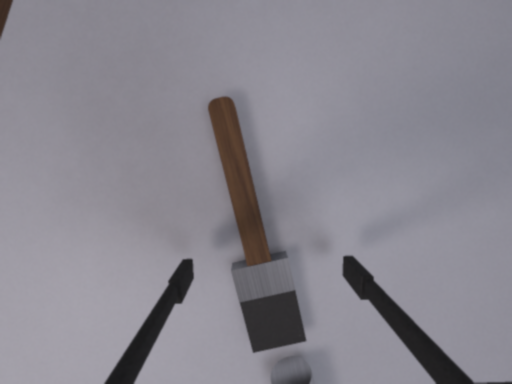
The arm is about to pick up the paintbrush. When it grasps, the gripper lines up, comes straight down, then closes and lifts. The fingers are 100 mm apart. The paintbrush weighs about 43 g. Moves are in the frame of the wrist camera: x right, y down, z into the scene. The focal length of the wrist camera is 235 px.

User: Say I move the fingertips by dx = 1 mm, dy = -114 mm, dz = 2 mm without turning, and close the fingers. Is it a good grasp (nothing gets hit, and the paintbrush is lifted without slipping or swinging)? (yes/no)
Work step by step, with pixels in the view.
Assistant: Open fingertips: [196, 100] and [343, 98]
Their height above the table: 7 mm
Way in: clear.
The fingers overlap it by 5 mm from their tips.
Width at the pads: 17 mm
Once gripped, the pads press on it head-on.
Weight: about 43 g
Center of mass: [257, 253], 111 mm horizontally from the middle of where it's gripped
The pads can hold that.
Answer: yes
